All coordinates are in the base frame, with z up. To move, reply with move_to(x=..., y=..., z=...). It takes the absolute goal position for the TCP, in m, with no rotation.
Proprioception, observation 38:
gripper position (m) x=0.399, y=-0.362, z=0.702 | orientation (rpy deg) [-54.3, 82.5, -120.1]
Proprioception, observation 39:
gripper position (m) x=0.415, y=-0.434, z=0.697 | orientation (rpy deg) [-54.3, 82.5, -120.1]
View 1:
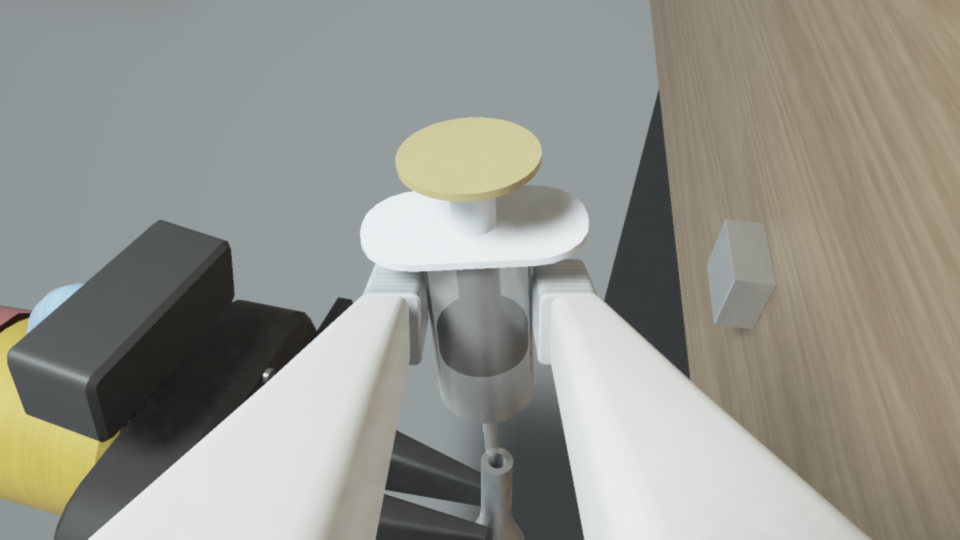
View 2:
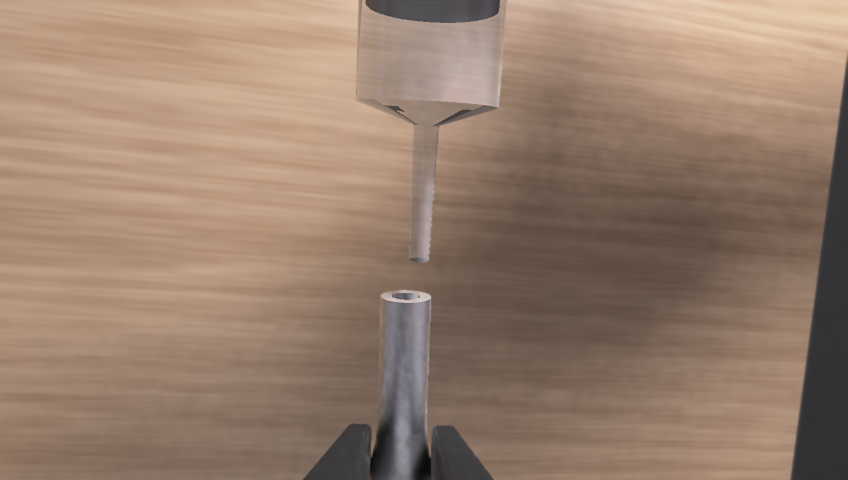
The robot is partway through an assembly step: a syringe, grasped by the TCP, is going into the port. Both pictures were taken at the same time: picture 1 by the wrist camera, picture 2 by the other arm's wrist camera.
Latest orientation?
[-54.3, 82.5, -120.1]
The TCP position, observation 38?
x=0.399, y=-0.362, z=0.702
